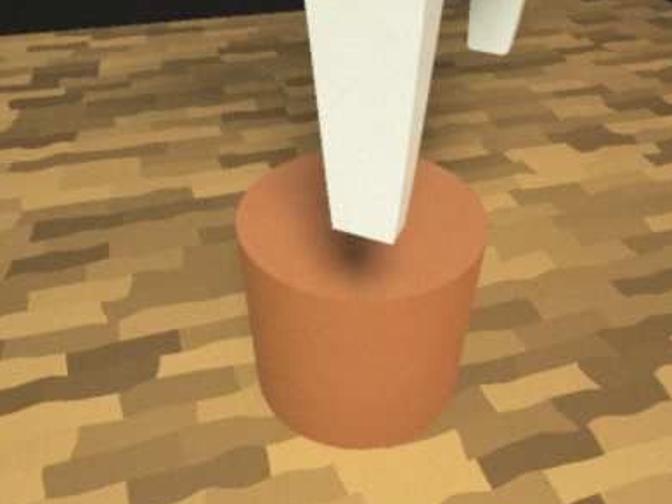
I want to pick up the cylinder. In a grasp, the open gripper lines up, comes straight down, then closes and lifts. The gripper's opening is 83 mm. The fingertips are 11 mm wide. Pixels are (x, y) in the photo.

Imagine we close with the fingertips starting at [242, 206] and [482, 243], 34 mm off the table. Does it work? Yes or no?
No
